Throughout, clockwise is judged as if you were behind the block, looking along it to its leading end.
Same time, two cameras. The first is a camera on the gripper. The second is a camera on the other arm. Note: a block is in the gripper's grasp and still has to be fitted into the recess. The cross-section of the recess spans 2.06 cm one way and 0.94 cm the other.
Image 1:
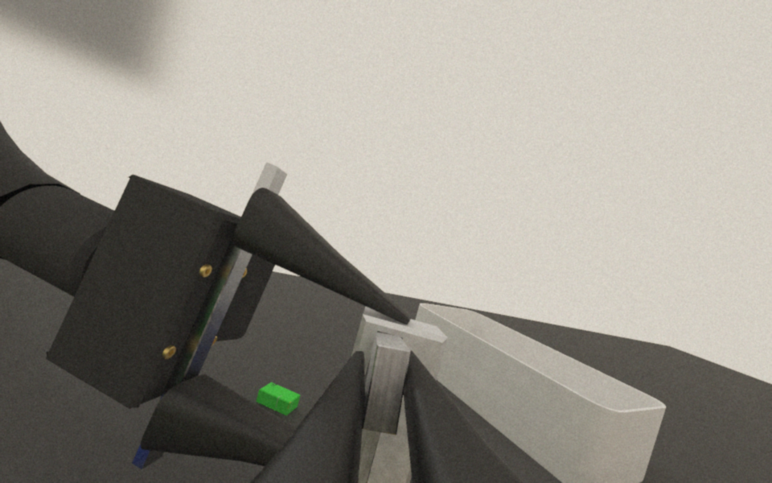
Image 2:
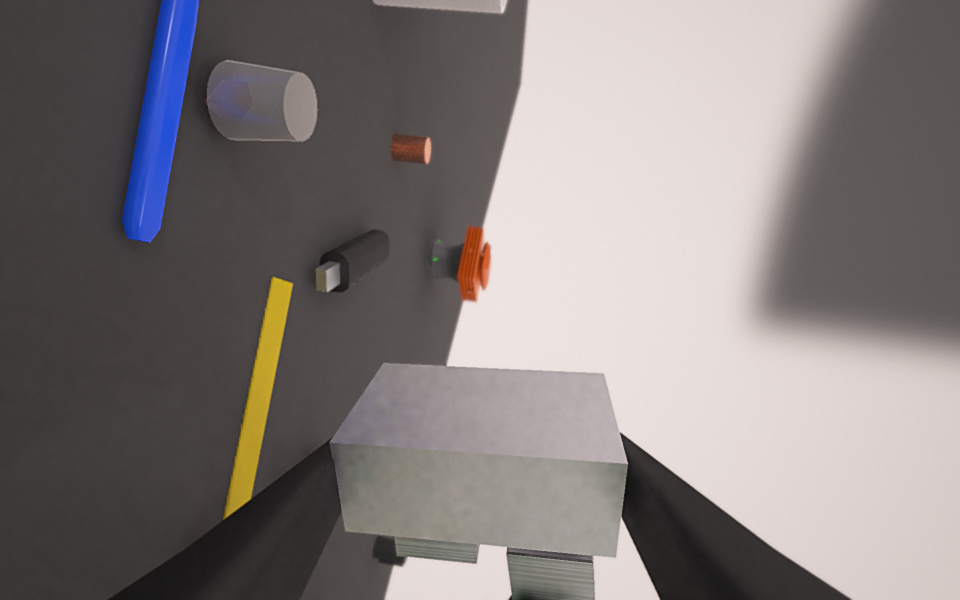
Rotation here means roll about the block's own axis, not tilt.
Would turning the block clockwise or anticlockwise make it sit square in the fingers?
Anticlockwise

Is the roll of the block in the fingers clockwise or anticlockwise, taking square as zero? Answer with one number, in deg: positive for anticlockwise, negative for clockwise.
-11.2

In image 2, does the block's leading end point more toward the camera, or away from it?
Toward
